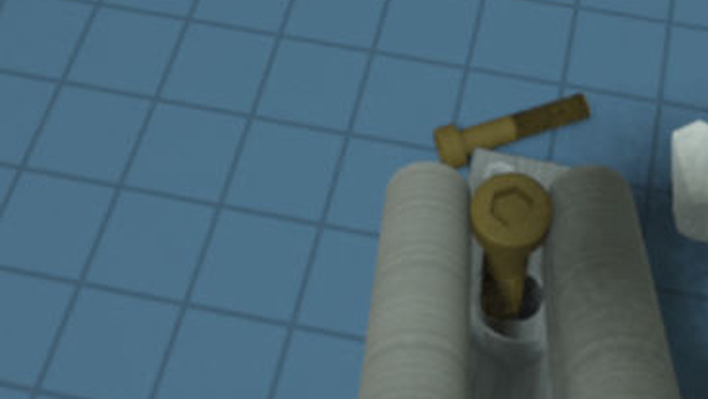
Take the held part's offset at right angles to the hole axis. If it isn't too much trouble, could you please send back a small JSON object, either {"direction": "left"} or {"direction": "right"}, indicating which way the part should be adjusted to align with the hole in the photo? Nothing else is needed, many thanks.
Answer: {"direction": "right"}
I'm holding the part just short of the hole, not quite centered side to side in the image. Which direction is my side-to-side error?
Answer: Leftward.
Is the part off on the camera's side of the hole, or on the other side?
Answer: the camera's side
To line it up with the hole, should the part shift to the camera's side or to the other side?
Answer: the other side
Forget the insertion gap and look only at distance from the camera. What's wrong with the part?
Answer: Too close to the camera.
